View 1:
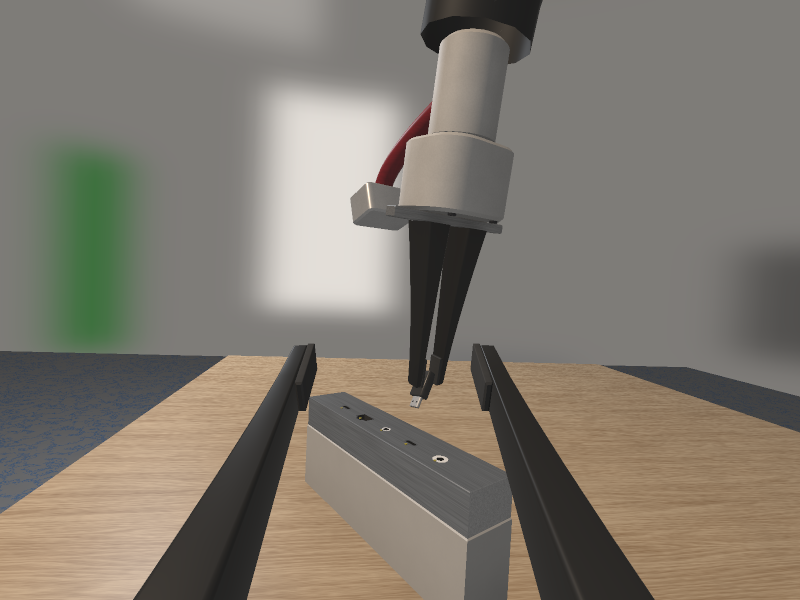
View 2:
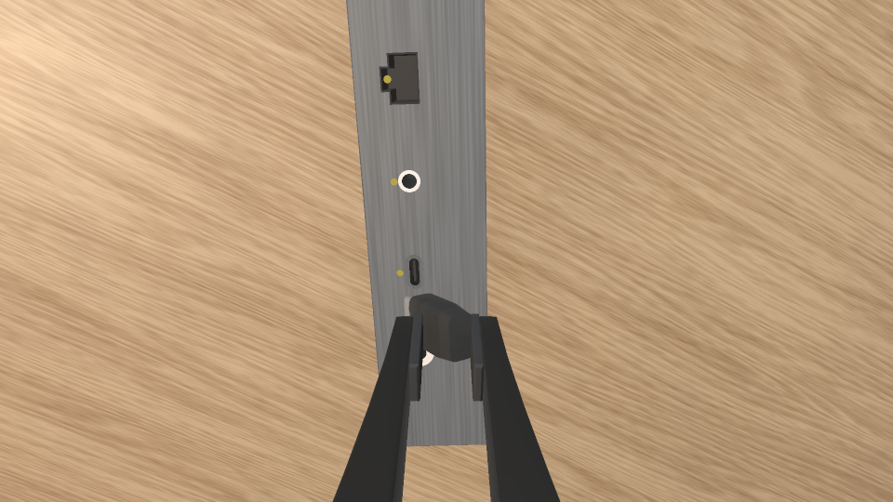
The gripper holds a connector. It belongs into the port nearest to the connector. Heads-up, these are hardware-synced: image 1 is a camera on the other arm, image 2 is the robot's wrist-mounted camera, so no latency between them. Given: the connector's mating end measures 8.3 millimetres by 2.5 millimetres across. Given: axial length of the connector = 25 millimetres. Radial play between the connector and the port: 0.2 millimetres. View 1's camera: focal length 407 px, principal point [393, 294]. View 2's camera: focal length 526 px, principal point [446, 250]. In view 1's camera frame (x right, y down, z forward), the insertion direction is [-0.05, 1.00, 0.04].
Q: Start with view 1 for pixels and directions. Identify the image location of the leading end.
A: [414, 407]

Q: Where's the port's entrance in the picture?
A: [410, 442]

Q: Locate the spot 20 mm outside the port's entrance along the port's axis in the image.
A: [412, 412]

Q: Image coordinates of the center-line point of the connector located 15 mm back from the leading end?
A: [422, 385]

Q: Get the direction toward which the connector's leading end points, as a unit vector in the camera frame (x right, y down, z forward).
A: [-0.39, 0.83, -0.39]

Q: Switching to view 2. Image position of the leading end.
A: [408, 311]

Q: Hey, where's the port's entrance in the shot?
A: [414, 272]

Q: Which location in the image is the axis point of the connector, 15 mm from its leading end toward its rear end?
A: [438, 326]

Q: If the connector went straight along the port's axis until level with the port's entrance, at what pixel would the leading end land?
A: [414, 276]

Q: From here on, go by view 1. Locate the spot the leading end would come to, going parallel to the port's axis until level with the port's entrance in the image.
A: [412, 443]

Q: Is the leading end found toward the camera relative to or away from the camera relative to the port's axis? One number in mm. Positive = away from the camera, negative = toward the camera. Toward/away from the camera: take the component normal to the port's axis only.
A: -1

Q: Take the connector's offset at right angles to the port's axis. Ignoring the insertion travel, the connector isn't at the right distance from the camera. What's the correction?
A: Move it farther from the camera.

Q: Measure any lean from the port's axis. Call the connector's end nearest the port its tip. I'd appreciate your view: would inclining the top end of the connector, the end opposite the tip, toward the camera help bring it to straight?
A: Yes

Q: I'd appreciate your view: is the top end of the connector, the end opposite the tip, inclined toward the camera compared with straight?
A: No

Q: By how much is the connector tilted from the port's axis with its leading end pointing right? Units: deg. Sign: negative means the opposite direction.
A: -18.7
